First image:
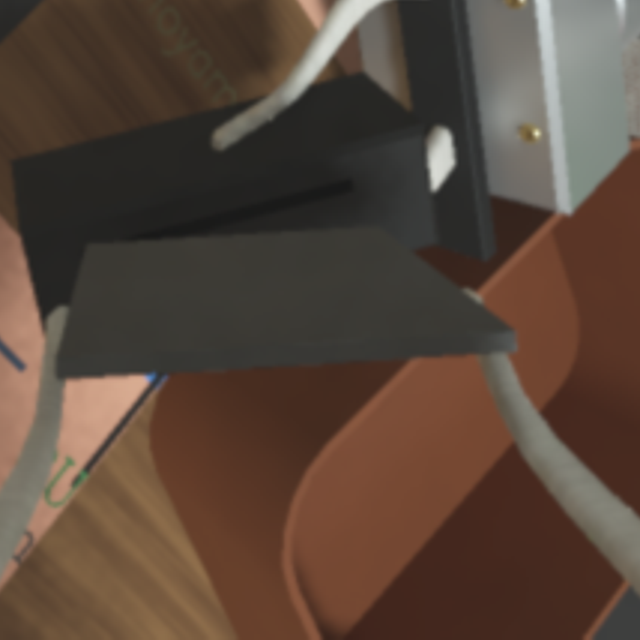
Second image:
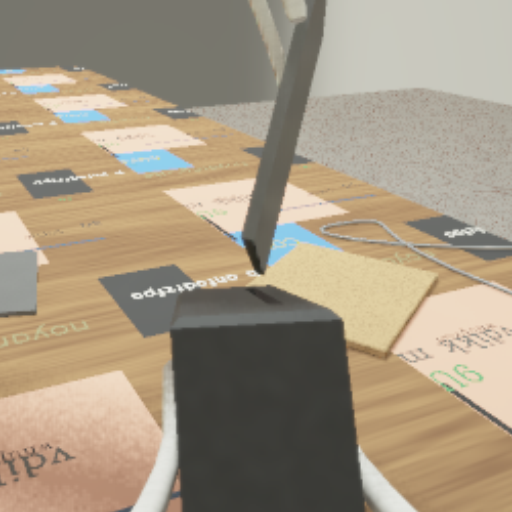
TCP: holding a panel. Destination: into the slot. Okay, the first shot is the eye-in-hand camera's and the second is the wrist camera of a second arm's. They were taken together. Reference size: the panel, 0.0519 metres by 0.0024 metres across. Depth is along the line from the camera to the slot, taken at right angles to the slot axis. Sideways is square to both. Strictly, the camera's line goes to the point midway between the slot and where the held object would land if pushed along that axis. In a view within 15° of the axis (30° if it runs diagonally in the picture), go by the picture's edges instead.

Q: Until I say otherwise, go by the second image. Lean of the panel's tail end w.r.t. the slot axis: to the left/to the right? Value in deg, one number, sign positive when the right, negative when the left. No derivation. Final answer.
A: 19.3
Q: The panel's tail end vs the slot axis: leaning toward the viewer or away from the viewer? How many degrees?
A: Away, 8.1 degrees
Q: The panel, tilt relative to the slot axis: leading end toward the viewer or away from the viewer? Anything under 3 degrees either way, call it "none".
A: Toward
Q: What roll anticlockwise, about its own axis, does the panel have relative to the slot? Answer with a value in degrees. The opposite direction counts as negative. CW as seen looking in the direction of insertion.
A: -8.9
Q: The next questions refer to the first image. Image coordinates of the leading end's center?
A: [232, 241]
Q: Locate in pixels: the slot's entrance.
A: [220, 220]
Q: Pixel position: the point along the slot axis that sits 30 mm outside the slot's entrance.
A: [268, 313]
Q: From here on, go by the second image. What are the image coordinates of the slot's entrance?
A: [260, 294]
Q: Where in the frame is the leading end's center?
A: [254, 260]
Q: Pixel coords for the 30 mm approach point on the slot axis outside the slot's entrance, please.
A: [247, 151]
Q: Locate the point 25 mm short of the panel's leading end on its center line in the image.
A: [282, 149]
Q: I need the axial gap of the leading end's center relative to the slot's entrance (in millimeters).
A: 7 mm
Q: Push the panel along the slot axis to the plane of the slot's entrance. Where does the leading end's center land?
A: [257, 294]
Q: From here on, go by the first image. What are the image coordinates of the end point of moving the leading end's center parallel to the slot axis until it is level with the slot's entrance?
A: [222, 222]
